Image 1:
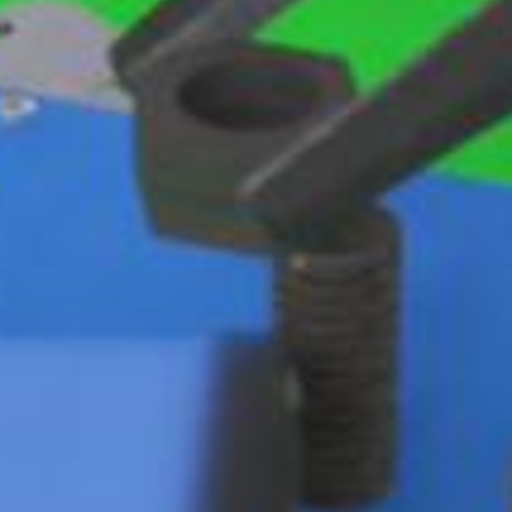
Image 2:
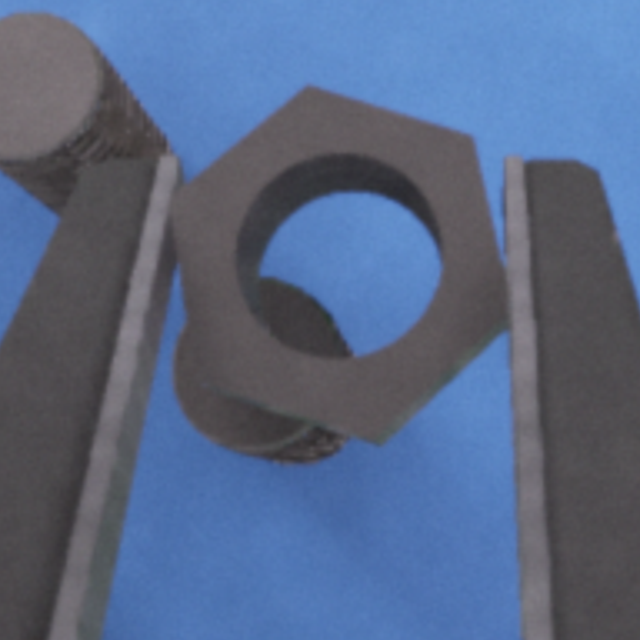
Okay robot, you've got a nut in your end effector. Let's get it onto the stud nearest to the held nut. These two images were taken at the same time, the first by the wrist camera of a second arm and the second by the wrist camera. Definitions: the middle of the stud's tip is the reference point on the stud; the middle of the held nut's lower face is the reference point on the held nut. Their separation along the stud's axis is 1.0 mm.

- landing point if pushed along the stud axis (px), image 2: (351, 284)
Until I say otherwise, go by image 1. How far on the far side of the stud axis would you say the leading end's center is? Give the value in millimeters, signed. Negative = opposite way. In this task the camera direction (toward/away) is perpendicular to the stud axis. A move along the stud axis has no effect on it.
+3
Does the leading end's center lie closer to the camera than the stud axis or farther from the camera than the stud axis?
farther
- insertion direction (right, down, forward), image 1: [-0.04, 0.84, 0.54]
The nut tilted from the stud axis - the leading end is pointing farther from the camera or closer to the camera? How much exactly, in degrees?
0°
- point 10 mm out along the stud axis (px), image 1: (338, 126)
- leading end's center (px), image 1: (249, 195)
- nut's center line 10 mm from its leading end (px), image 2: (339, 253)
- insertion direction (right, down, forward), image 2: [-0.03, 0.35, 0.94]
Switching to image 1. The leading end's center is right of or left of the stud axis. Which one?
left
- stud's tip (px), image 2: (255, 362)
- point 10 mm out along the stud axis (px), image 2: (232, 344)
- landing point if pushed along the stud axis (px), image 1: (249, 205)
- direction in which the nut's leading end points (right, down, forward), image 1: [-0.04, 0.84, 0.54]
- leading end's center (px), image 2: (350, 281)
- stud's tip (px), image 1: (336, 224)
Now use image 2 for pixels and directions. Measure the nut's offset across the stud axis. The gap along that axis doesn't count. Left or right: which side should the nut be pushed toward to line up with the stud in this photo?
left
